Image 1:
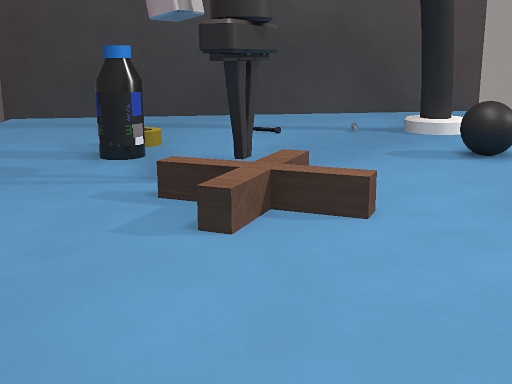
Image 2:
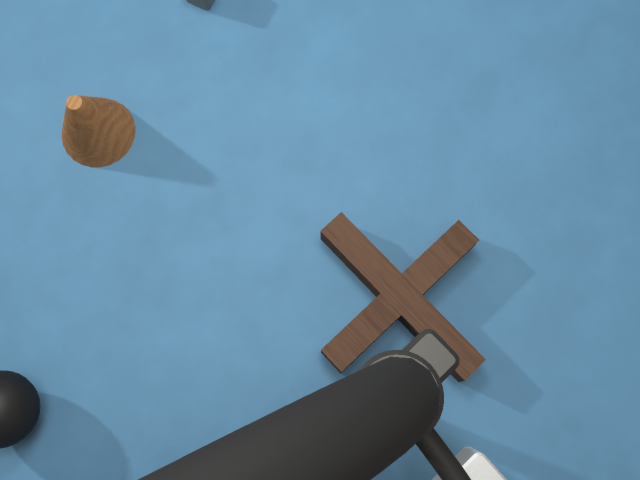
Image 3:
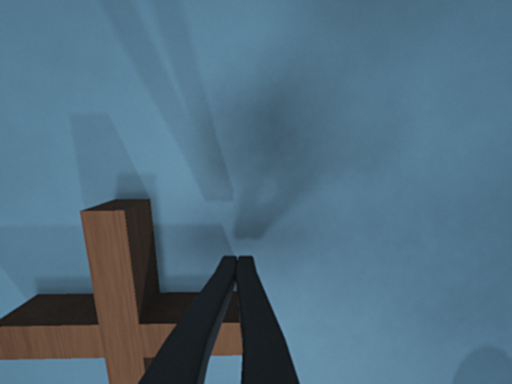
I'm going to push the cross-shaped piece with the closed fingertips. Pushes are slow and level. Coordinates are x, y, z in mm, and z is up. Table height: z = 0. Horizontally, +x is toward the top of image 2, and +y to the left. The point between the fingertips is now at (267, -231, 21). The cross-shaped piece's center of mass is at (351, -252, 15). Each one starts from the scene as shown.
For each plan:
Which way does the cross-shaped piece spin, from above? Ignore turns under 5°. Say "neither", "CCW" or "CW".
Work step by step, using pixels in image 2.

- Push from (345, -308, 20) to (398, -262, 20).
Center of mass: (399, 296)
Path: (468, 302) to (411, 240)
Looking along the push, its line passes 39 mm right of the center of mass.
Pushing on the right turns it counterclockwise.
Answer: CCW

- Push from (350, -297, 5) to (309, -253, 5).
Center of mass: (399, 296)
Path: (452, 299) to (401, 348)
Looking along the push, its line passes 32 mm left of the center of mass.
Pushing on the left turns it clockwise.
Answer: CW

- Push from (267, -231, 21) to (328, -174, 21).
Center of mass: (399, 296)
Path: (377, 400) to (305, 323)
Looking along the push, its line passes 72 mm left of the center of mass.
Pushing on the left turns it clockwise.
Answer: CW

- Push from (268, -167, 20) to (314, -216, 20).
Center of mass: (399, 296)
Path: (296, 398) to (357, 340)
Looking along the push, its line passes 2 mm right of the center of mass.
That leaves almost no lever to turn it.
Answer: neither

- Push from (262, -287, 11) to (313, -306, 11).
Center of mass: (399, 296)
Path: (445, 406) to (466, 342)
Looking along the push, its line passes 64 mm right of the center of mass.
Pushing on the right turns it counterclockwise.
Answer: CCW
